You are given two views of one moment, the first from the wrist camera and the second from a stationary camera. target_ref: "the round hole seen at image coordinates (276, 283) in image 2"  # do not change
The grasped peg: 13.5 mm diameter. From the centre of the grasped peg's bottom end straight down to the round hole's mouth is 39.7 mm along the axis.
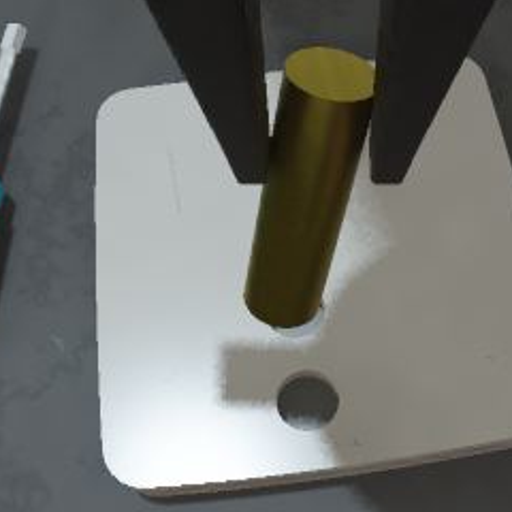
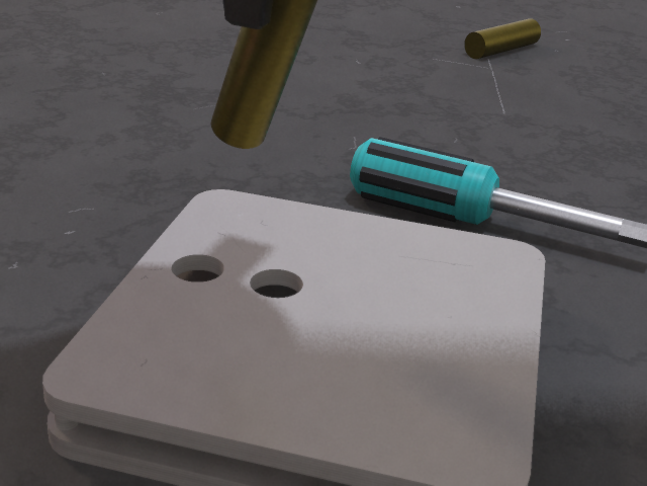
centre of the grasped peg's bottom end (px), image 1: [281, 298]
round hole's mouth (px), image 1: [294, 309]
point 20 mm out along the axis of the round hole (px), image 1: [292, 276]
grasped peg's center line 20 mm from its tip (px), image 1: [300, 216]
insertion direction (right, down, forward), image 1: [0.00, 0.52, 0.85]
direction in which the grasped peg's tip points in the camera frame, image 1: [-0.18, 0.78, 0.60]
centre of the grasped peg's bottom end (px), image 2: [238, 128]
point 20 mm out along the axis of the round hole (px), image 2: [279, 214]
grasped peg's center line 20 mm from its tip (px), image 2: [260, 64]
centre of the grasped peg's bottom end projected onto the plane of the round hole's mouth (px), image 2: [235, 269]
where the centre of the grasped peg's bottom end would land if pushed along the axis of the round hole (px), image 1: [289, 361]

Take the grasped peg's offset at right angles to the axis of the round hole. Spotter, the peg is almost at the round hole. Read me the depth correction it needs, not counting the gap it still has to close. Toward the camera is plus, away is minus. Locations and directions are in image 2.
+6 mm

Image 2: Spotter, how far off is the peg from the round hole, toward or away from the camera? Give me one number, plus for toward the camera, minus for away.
-6 mm

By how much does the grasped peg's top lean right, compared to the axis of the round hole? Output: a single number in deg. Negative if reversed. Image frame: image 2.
14.2

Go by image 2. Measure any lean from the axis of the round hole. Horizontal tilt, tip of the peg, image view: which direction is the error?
Left

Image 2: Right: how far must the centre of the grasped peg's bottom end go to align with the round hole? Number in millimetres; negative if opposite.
11

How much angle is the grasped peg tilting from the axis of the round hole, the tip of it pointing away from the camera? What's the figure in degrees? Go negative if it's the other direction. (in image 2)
18.6

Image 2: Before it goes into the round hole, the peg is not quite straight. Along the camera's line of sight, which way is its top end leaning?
Toward the camera

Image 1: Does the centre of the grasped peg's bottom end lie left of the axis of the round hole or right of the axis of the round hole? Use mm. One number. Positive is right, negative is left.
-2

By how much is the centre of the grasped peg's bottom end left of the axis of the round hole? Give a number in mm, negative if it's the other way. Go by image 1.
2

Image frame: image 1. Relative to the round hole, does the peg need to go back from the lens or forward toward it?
Back from the lens, 12 mm.

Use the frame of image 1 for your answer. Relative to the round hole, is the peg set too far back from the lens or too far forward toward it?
Too far forward toward the lens, 12 mm.
